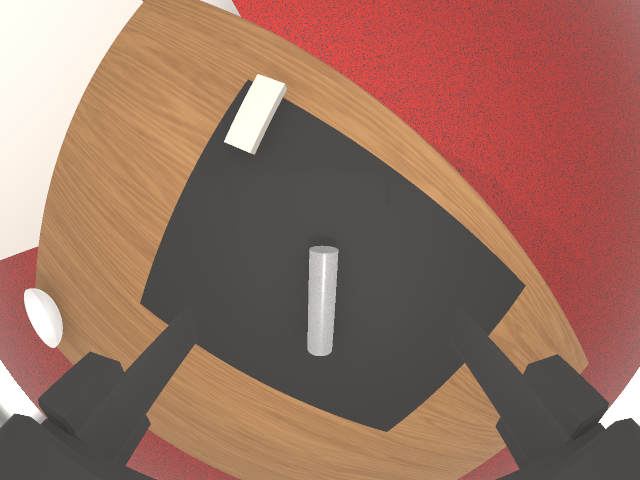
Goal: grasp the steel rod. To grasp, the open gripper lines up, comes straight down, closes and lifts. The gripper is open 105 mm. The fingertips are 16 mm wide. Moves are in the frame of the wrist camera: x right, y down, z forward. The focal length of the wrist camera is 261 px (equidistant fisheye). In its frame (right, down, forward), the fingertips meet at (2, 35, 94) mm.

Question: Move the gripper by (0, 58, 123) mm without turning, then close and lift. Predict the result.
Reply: It's held firmly, and lifts cleanly.

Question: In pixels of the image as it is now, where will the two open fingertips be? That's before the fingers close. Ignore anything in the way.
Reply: (263, 343) and (381, 344)
